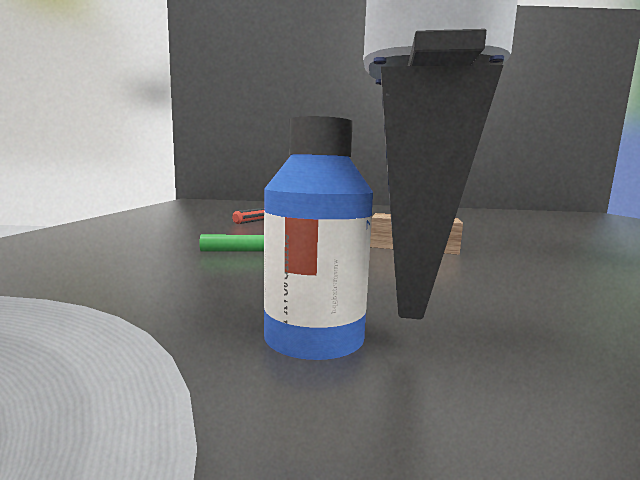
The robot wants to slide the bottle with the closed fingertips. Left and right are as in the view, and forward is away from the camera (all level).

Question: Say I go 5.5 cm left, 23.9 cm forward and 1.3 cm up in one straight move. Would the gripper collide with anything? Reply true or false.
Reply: true
